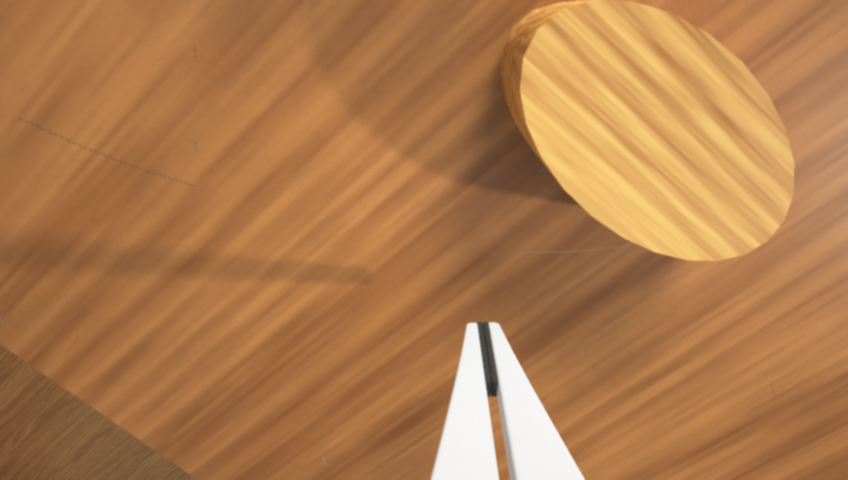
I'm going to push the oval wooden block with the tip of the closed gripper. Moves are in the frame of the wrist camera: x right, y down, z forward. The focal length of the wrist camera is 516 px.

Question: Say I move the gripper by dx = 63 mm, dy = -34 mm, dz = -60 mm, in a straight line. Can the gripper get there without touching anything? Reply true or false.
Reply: true

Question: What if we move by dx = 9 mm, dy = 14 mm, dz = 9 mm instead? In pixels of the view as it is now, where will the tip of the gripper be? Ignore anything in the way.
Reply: (507, 366)
